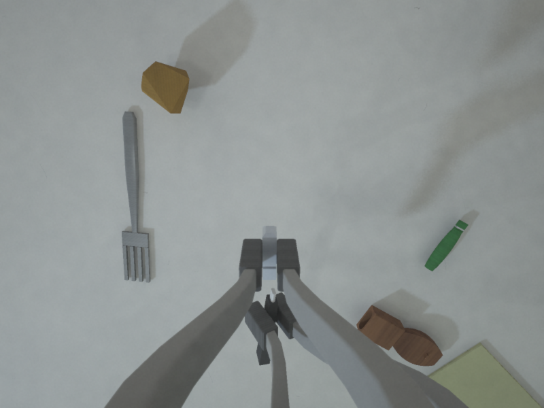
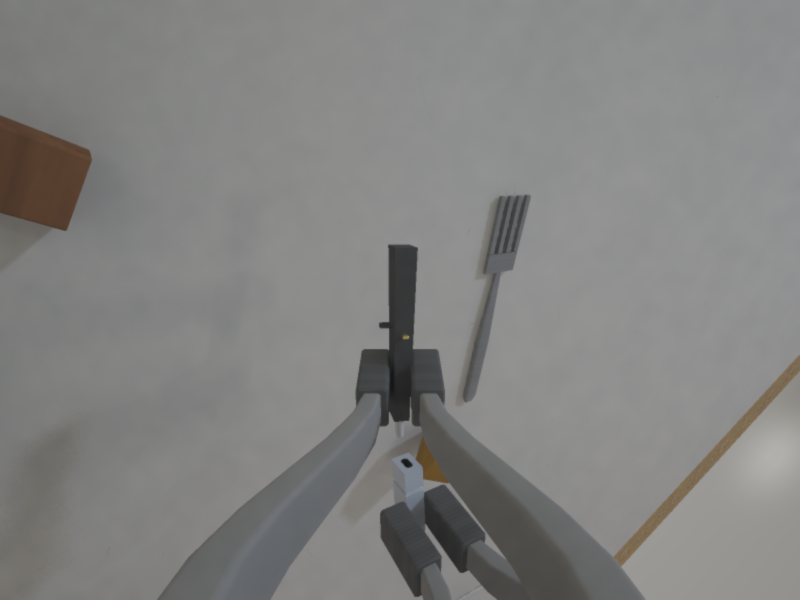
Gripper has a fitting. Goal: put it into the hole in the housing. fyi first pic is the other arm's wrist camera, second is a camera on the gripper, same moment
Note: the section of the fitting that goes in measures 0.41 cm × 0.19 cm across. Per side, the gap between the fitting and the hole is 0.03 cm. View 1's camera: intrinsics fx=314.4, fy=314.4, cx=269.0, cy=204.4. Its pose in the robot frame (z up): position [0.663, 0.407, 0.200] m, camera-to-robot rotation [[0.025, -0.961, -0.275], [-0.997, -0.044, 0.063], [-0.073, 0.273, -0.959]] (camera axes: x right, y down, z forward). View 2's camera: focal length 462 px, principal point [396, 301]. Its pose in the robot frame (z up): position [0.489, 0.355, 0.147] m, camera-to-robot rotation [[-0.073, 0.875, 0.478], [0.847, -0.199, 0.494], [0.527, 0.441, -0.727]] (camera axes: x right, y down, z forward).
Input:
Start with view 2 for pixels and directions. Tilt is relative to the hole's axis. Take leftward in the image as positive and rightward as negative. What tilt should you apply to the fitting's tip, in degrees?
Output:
-4°
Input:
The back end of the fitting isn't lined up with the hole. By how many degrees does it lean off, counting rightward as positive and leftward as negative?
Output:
+4°
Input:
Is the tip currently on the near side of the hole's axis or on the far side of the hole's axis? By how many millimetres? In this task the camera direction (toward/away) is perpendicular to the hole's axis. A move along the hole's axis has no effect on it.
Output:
Near side, 1 mm
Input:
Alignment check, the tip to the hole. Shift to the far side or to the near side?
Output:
Far side
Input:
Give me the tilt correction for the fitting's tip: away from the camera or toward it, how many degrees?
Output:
Away from the camera, 5°
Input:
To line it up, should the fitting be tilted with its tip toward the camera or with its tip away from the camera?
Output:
Tilt it 5° with its tip away from the camera.
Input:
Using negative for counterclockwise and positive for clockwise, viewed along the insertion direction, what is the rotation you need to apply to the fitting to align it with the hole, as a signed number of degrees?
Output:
-14°
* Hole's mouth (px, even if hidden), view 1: [269, 273]
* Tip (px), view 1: [273, 291]
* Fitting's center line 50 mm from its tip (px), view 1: [263, 354]
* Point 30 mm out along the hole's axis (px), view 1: [269, 320]
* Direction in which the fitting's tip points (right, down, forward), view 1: [0.11, -0.84, -0.52]
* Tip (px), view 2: [399, 434]
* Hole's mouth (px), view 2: [406, 463]
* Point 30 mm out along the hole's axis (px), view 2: [401, 369]
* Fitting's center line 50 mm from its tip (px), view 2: [402, 256]
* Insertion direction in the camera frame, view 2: [0.06, 0.95, 0.30]
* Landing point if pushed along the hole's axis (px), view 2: [401, 465]
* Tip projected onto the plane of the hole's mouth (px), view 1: [273, 273]
